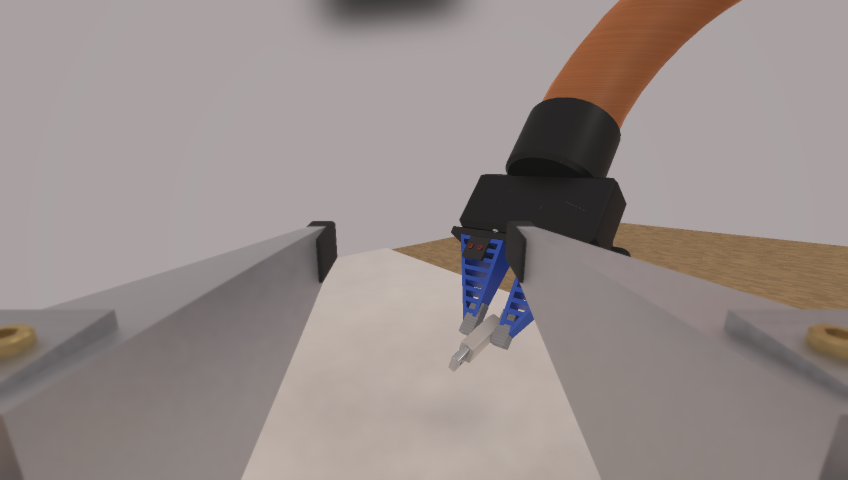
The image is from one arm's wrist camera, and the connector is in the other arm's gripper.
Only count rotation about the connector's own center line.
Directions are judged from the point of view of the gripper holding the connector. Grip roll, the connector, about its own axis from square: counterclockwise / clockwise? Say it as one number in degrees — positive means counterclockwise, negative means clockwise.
28

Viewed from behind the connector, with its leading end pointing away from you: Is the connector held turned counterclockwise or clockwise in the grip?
counterclockwise
